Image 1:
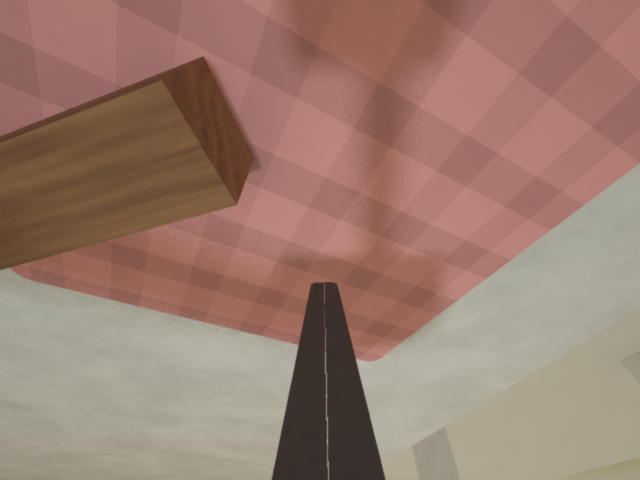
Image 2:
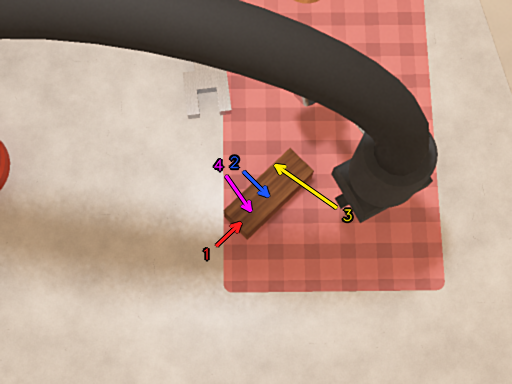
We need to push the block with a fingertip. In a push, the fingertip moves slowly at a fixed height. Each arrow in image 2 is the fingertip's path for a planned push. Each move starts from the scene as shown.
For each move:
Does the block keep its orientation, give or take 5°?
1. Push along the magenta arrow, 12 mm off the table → No
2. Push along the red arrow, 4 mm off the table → Yes
